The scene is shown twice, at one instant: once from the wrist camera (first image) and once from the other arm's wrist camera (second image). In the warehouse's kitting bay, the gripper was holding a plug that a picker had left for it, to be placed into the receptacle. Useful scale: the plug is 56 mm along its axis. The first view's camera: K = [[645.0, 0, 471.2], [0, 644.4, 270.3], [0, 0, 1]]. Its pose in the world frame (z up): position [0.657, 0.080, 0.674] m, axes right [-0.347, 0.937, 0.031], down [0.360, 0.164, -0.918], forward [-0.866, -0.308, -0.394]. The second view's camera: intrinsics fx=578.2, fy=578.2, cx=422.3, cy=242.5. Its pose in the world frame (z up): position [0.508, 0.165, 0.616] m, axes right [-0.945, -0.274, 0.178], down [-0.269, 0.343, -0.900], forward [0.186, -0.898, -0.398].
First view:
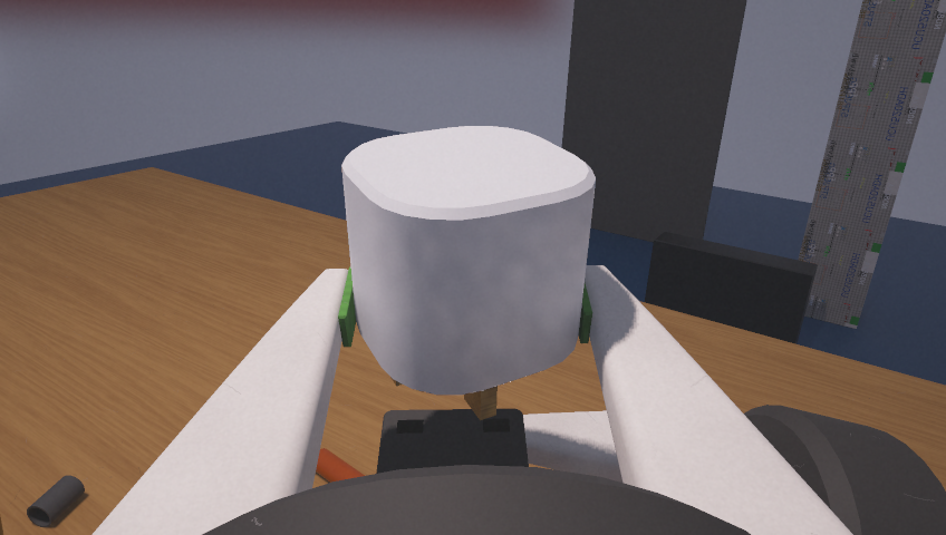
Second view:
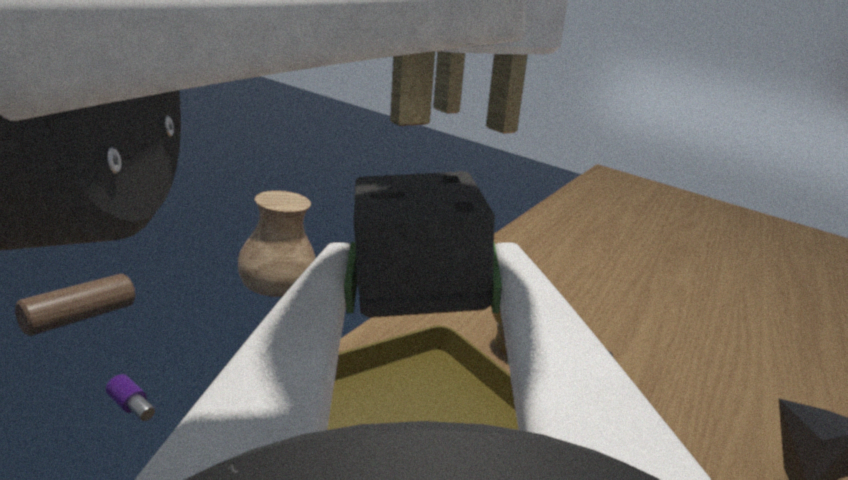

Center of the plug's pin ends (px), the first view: (464, 389)
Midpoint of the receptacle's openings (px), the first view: (453, 455)
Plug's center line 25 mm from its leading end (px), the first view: (465, 298)
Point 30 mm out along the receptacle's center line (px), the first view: (450, 364)
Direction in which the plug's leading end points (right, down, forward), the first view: [-0.01, 0.87, 0.49]
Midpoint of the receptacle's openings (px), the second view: (418, 194)
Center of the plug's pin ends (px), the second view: (438, 122)
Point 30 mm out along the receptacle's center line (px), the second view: (415, 66)
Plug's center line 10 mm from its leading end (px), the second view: (441, 77)
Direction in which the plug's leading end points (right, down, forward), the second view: [-0.07, 0.92, 0.39]
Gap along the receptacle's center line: 18 mm
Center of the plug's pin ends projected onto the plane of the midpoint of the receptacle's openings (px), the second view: (439, 196)
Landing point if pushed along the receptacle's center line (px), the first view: (465, 440)
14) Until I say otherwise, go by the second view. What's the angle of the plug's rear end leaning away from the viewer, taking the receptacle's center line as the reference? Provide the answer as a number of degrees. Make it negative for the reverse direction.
-0.2
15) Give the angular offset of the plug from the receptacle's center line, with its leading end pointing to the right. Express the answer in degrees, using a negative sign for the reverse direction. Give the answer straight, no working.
-5.4
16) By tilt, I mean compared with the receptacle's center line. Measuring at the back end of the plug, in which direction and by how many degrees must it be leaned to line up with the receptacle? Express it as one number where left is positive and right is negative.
+5.4°
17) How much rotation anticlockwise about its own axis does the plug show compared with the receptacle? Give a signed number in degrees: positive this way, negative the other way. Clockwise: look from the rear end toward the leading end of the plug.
26.2
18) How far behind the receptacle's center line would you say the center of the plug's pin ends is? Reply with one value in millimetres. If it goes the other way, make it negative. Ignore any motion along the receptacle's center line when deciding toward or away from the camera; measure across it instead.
-3
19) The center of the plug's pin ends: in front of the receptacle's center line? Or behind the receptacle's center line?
In front
